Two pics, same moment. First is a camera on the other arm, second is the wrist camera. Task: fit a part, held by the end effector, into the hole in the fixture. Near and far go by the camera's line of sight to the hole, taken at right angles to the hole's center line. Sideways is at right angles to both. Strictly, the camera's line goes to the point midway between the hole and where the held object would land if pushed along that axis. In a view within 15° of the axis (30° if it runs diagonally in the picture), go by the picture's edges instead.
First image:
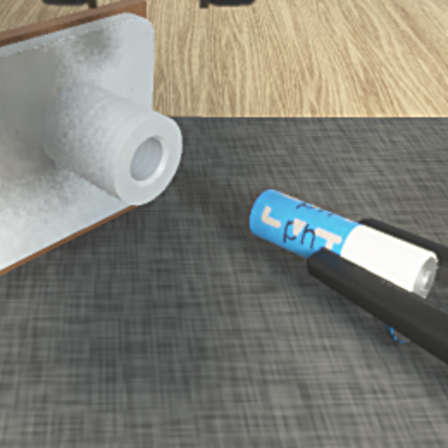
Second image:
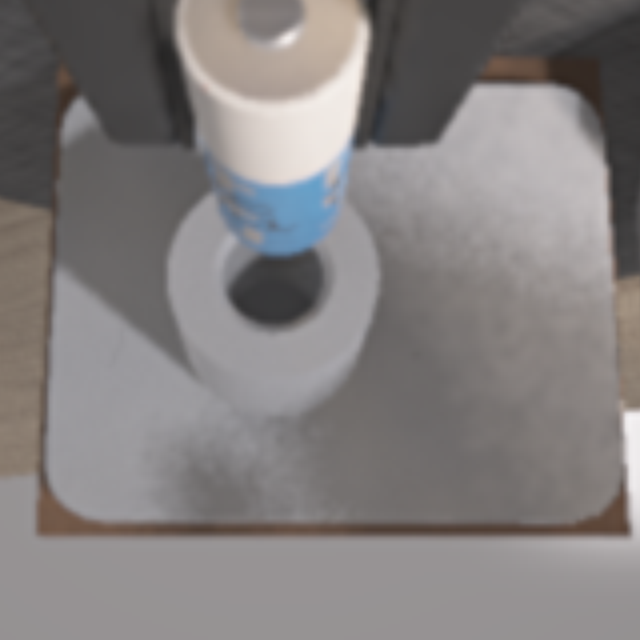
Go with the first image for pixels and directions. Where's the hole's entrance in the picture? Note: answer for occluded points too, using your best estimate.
(149, 161)
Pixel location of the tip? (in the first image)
(263, 212)
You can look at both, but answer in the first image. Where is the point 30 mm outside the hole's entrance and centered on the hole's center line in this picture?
(217, 196)
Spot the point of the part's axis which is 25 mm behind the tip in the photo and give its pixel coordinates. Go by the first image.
(337, 243)
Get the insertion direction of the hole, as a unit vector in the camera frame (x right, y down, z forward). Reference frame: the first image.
[-0.70, -0.30, 0.65]
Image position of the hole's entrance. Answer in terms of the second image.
(273, 273)
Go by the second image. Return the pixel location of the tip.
(279, 193)
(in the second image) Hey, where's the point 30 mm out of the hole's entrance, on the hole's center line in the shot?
(273, 213)
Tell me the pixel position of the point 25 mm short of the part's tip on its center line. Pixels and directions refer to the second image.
(276, 124)
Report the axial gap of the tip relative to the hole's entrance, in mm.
48.5
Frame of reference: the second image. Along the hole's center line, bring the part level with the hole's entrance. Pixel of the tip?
(277, 296)
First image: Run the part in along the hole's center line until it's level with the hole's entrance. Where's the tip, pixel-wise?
(148, 152)
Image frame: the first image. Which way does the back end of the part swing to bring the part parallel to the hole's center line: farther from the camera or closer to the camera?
farther
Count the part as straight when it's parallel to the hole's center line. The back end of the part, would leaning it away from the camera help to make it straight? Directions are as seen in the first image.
Yes
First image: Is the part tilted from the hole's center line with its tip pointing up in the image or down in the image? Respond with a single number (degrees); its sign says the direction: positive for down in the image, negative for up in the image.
4
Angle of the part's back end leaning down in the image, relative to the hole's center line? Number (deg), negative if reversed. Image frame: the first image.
-4
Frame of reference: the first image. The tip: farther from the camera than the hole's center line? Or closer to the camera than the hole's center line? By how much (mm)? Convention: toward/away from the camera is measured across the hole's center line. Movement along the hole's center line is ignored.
2.7 mm closer
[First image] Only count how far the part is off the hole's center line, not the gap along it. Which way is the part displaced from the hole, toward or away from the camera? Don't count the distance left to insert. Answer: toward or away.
toward
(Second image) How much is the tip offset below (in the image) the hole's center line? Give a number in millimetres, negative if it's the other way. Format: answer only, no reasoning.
3.5
